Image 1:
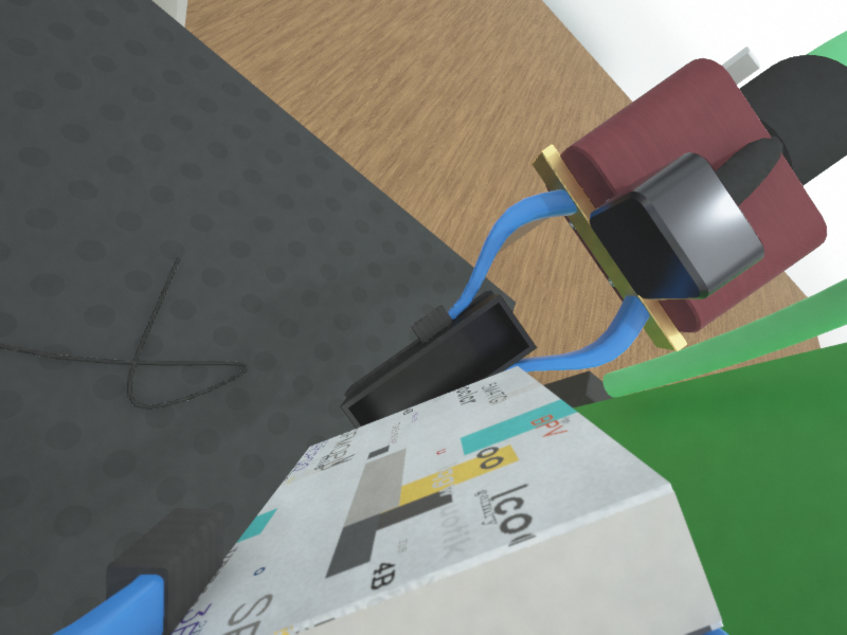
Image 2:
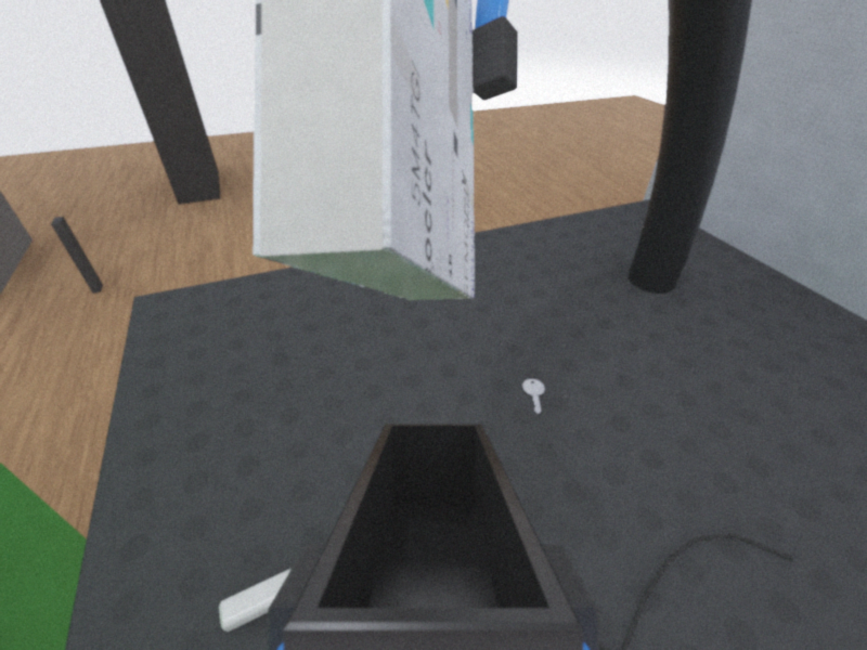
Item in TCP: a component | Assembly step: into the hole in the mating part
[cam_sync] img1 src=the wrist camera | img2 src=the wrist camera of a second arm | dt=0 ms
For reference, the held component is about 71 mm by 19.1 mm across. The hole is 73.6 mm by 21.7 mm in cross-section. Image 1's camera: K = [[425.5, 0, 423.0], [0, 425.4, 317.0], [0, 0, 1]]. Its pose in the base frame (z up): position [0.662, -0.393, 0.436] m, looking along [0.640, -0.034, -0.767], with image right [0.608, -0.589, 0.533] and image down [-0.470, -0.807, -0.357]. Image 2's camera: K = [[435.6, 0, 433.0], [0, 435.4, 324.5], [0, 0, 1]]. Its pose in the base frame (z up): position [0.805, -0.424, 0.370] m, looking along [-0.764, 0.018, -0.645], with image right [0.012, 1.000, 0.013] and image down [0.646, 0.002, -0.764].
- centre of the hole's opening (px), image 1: [438, 377]
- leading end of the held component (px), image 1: [424, 433]
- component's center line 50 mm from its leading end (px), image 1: [423, 514]
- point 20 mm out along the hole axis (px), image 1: [441, 387]
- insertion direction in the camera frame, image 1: [-0.01, -0.03, 1.00]
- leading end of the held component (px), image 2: [403, 284]
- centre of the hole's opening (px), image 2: [433, 473]
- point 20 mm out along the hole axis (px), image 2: [433, 361]
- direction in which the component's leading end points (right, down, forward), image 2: [0.00, 1.00, -0.03]
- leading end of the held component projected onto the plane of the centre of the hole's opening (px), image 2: [403, 453]
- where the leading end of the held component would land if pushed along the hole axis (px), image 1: [422, 407]
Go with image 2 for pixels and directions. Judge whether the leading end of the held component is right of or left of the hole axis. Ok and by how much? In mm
left, 5.7 mm
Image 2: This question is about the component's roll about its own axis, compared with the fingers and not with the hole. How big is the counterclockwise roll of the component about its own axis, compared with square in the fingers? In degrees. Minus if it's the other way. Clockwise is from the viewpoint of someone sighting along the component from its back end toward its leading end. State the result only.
23.4
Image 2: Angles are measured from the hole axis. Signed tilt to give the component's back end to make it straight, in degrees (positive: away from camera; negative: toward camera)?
-1.5°
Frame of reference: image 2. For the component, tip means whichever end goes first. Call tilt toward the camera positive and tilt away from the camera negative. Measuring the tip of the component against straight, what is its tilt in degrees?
+1.5°
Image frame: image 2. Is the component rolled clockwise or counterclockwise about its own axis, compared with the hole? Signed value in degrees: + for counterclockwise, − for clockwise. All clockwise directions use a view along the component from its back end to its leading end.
-13.6
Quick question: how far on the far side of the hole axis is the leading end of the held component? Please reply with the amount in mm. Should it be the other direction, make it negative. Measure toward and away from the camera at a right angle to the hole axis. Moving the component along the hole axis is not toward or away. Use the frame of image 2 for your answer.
12.4
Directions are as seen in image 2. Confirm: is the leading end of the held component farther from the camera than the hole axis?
yes
